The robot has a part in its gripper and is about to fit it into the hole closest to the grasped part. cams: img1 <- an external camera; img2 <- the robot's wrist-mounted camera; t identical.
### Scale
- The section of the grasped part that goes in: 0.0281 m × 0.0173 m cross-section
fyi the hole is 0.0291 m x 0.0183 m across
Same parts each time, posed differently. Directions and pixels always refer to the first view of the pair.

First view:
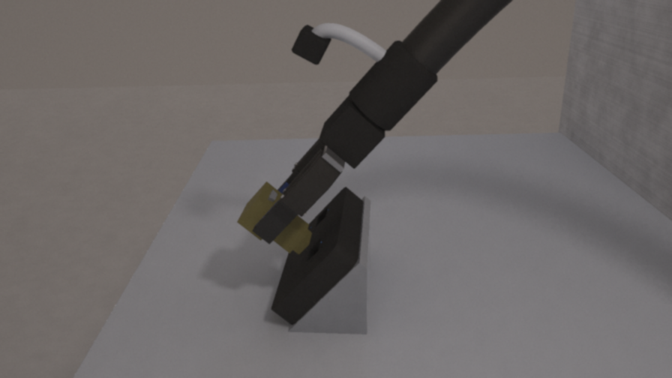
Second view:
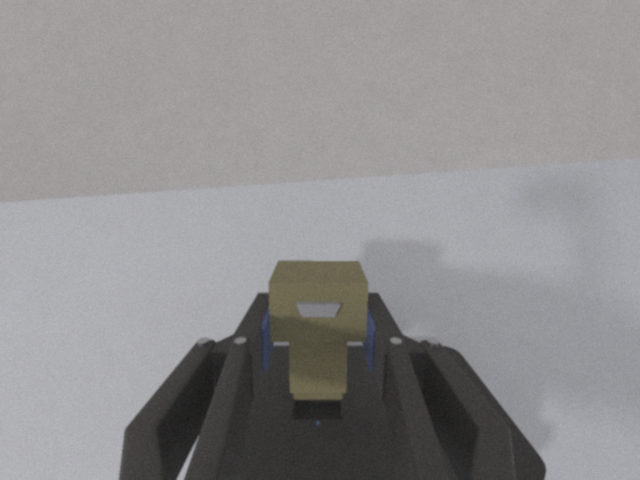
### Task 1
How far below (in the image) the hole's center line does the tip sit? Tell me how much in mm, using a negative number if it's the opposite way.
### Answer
0.0
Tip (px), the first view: [305, 243]
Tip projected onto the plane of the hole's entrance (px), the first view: [313, 250]

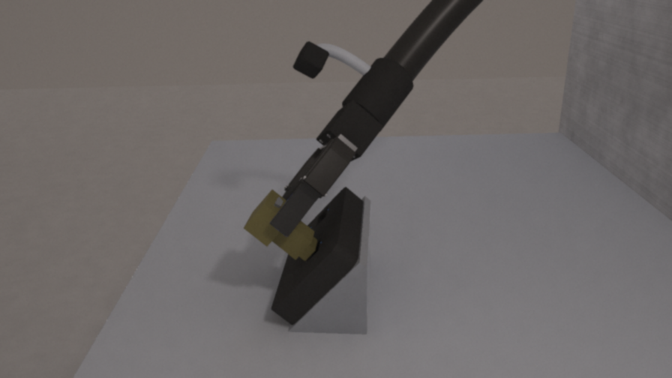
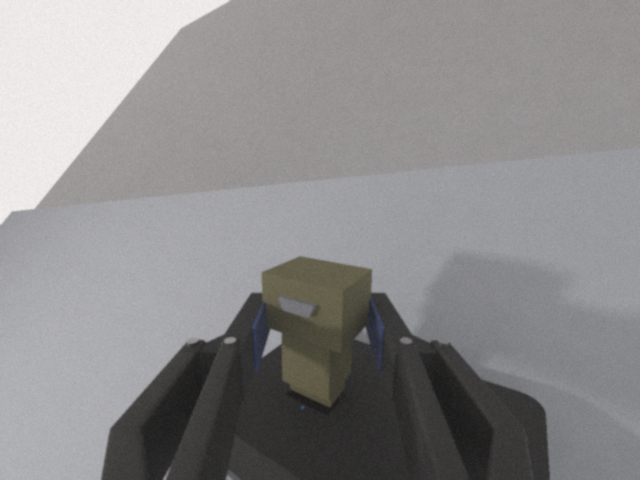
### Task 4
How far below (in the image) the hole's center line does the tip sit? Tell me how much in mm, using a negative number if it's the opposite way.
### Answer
2.0
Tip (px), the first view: [311, 250]
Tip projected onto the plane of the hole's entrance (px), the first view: [312, 251]

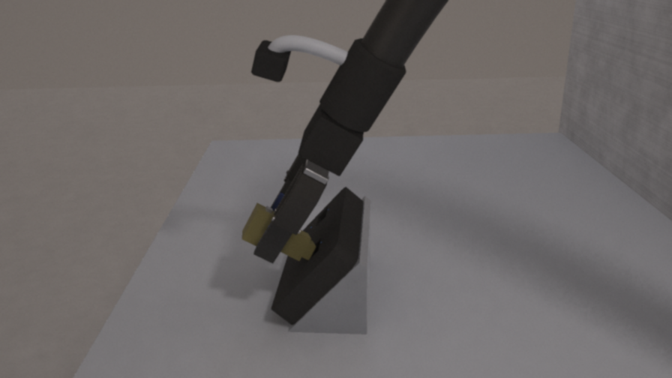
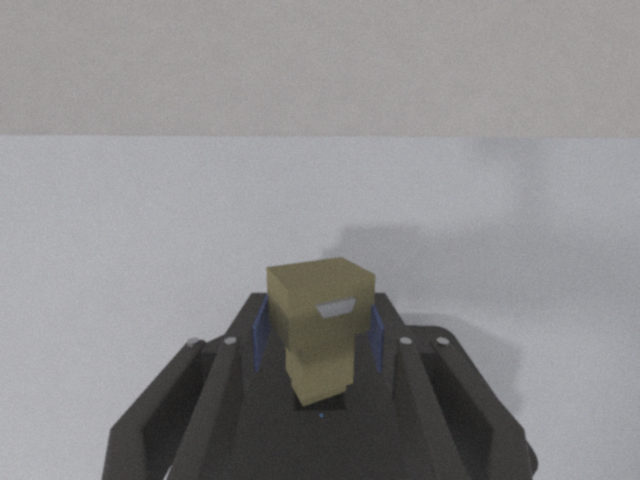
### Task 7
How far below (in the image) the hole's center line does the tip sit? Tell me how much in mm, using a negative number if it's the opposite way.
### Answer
2.4
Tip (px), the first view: [311, 250]
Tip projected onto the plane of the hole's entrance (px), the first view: [312, 251]

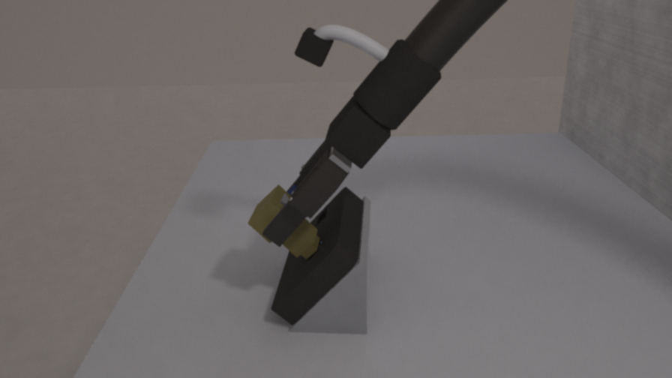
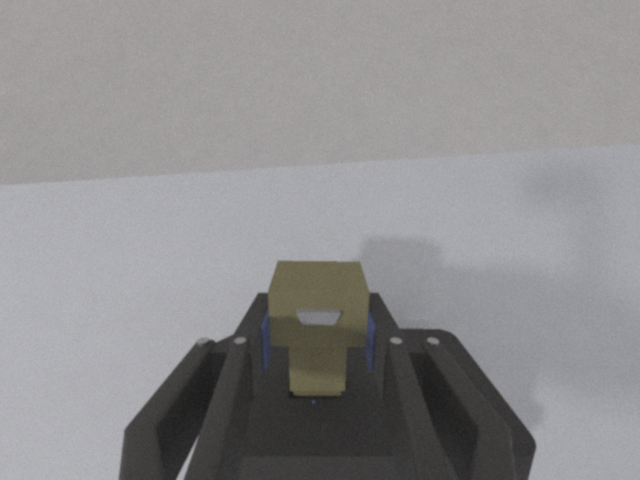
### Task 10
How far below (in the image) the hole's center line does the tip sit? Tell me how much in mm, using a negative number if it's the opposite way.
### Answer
-0.8
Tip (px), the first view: [313, 248]
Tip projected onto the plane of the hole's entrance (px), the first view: [313, 249]

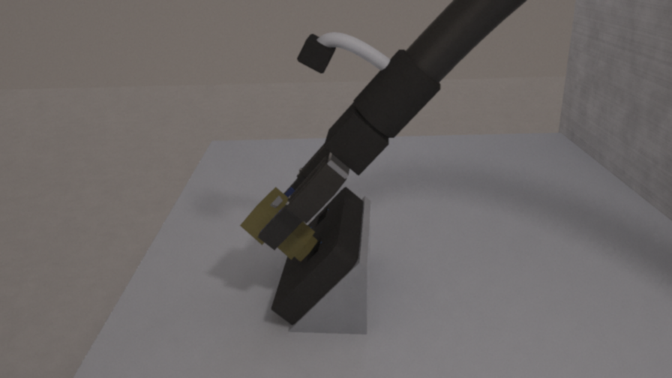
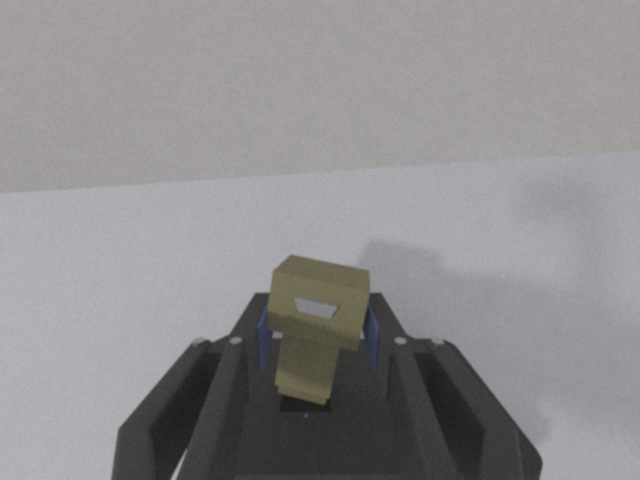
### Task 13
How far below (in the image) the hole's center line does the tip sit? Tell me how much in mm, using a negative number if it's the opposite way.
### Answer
4.1
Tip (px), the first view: [309, 251]
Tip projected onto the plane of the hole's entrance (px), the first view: [311, 252]

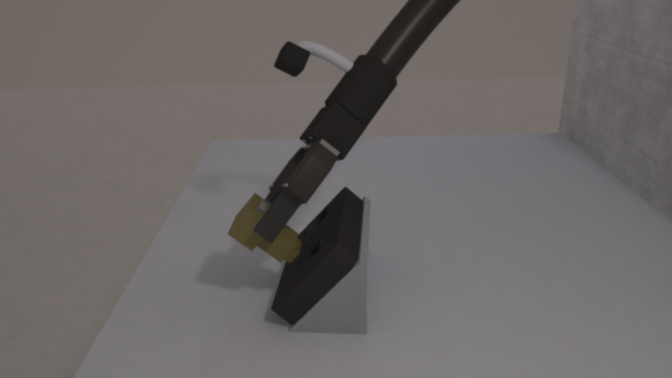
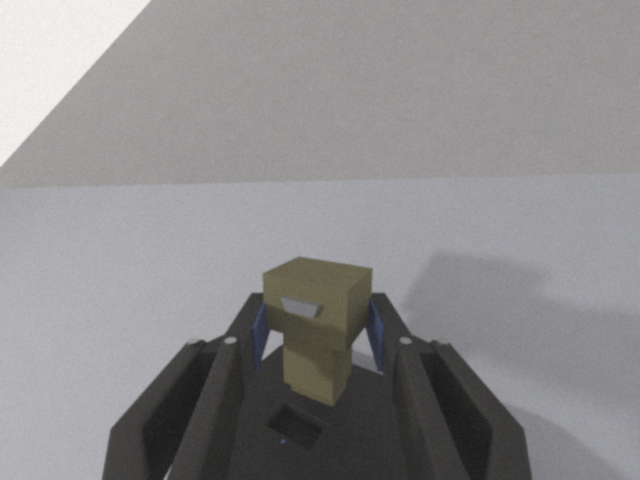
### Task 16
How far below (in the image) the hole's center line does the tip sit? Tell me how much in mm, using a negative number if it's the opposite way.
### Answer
14.5
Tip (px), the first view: [296, 252]
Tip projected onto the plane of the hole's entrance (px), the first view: [304, 258]
